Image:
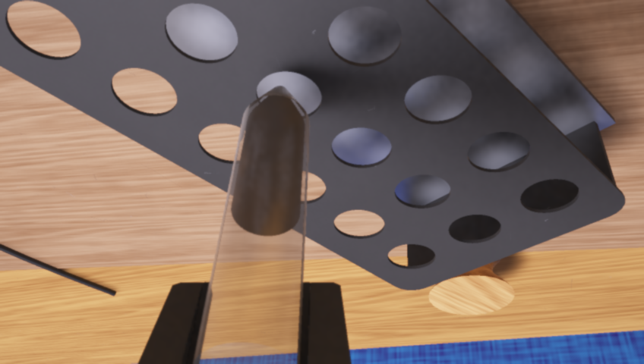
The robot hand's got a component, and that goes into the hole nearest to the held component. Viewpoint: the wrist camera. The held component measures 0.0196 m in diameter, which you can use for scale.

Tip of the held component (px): (280, 92)
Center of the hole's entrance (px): (288, 97)
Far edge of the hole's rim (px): (285, 119)
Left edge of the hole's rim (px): (256, 91)
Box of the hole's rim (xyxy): [256, 71, 321, 120]
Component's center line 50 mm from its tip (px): (267, 198)
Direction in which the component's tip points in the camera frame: [0.00, -0.65, 0.76]
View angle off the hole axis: 43.8°
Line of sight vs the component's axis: 31.6°
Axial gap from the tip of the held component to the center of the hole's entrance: 2 mm
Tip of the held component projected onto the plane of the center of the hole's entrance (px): (280, 87)
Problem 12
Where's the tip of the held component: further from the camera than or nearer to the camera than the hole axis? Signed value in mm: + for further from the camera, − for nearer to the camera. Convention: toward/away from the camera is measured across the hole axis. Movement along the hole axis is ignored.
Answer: -3
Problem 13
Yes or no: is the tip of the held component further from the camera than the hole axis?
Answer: No
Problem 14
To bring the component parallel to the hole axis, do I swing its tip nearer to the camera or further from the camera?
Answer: Nearer
